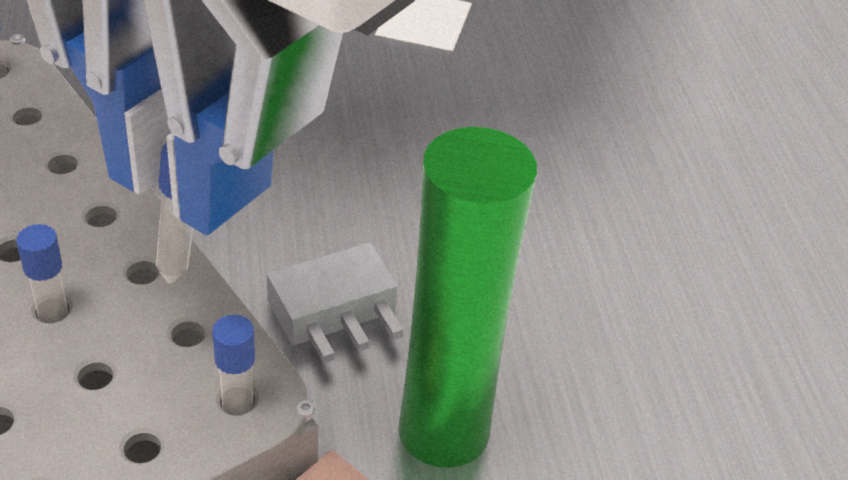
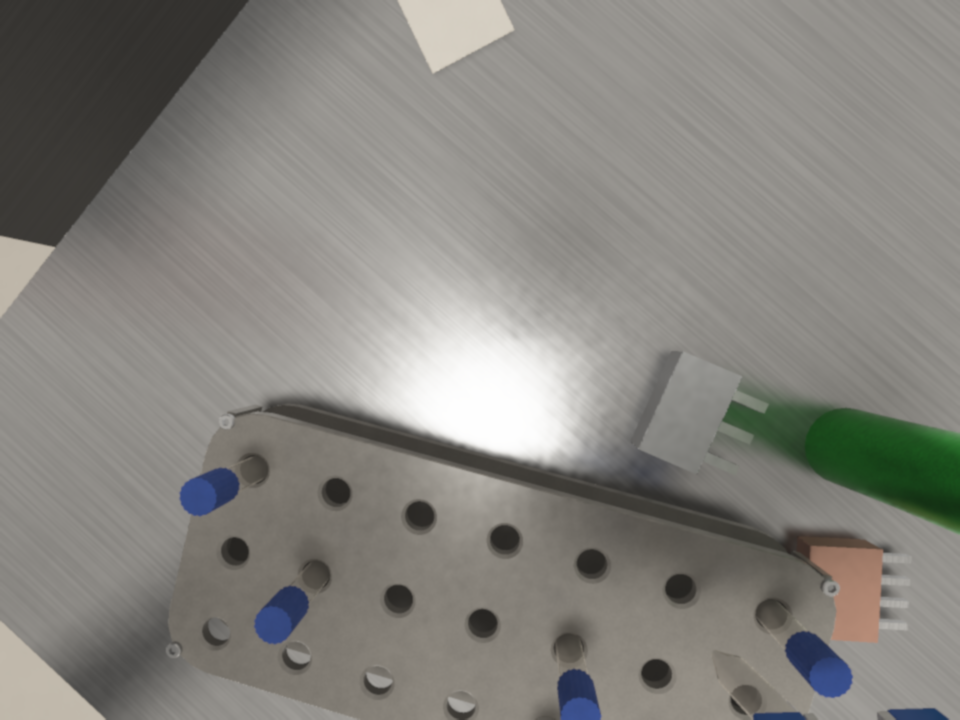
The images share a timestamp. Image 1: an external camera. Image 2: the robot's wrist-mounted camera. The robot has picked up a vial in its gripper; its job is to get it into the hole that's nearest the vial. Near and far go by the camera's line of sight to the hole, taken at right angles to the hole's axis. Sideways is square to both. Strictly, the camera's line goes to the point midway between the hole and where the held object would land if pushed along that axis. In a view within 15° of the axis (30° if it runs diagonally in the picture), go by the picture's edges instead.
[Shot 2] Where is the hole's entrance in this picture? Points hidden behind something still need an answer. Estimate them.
(681, 590)
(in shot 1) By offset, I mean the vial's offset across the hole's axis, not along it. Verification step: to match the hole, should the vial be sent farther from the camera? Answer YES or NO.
YES
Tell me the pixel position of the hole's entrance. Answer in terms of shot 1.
(187, 331)
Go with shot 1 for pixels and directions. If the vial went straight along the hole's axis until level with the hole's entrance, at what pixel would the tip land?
(177, 341)
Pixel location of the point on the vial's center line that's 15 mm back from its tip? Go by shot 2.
(751, 691)
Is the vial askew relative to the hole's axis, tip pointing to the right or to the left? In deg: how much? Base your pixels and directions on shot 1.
left, 7°
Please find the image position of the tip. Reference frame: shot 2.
(715, 654)
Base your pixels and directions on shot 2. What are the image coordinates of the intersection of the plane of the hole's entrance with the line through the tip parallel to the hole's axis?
(683, 604)
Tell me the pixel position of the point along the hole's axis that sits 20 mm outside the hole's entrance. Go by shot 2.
(705, 625)
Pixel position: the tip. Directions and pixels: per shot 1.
(170, 280)
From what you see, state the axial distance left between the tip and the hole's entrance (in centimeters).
2.6 cm
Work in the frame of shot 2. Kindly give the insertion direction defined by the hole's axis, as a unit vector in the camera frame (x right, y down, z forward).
[0.07, -0.03, 1.00]
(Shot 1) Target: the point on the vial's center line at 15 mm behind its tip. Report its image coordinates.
(174, 247)
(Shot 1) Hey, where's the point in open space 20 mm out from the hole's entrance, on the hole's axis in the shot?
(183, 285)
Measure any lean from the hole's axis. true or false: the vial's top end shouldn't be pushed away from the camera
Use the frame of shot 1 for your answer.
false
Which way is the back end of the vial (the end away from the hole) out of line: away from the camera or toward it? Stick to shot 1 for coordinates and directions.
Toward it
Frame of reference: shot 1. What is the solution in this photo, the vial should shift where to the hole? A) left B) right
B
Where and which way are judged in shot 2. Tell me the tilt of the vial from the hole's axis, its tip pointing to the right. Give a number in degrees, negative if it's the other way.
-9
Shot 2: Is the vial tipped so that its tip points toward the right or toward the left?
Its tip points toward the left.
